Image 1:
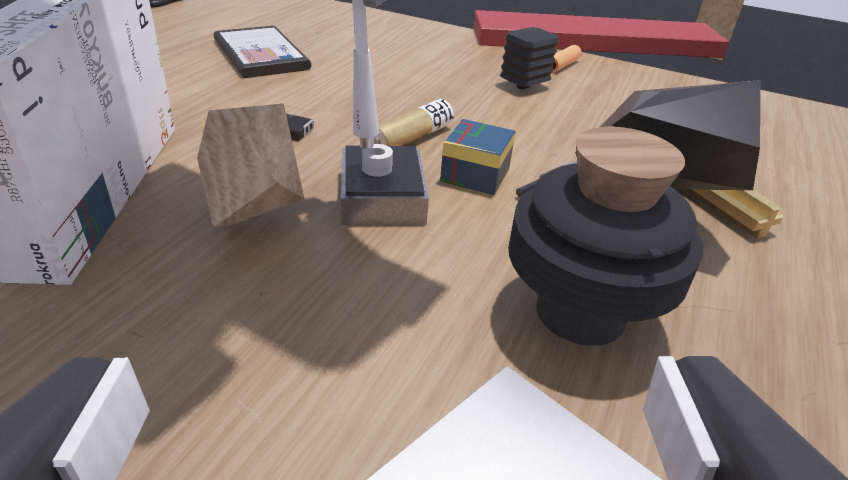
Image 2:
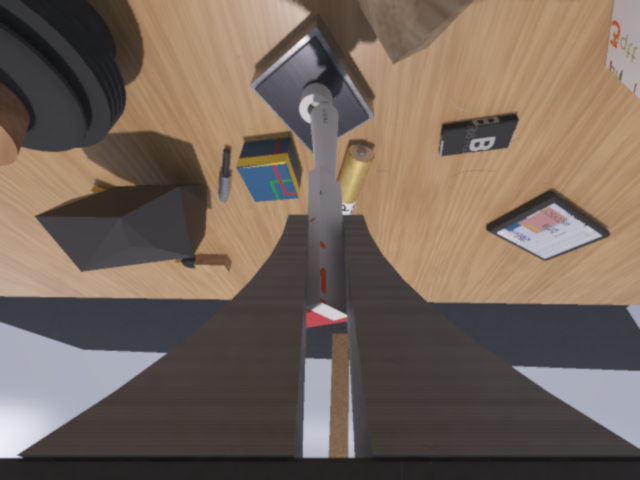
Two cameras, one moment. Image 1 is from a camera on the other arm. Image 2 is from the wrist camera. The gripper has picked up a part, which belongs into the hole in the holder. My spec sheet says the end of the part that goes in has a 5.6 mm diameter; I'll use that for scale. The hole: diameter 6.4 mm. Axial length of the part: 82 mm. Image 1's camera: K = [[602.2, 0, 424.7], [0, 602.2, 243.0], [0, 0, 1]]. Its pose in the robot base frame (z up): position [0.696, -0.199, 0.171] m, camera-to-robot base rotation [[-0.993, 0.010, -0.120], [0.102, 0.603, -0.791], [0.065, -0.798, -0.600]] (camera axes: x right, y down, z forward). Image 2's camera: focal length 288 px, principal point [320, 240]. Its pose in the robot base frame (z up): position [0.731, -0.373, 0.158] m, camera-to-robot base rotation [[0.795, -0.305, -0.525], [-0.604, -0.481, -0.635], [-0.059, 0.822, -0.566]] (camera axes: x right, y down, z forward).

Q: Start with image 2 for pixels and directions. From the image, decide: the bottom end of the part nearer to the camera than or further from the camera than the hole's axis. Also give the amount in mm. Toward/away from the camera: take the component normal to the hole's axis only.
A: 2.6 mm nearer
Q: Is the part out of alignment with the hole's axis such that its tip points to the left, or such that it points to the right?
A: Left
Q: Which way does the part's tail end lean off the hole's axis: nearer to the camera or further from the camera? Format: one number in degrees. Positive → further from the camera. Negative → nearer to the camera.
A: -1.4
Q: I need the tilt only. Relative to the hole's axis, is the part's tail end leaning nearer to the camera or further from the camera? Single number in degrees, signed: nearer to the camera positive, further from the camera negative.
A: 1.4
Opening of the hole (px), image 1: [377, 151]
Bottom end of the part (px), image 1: [366, 145]
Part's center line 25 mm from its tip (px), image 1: [363, 86]
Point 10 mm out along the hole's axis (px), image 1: [377, 129]
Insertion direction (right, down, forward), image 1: [-0.06, 0.80, 0.60]
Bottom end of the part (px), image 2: [324, 108]
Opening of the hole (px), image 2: [315, 110]
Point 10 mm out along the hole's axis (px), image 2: [313, 125]
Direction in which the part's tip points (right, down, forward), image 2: [0.00, -0.81, 0.58]
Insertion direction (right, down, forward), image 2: [0.06, -0.82, 0.57]
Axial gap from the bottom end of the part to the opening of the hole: 2.3 mm
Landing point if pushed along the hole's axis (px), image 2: [324, 104]
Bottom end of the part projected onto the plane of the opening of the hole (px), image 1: [366, 150]
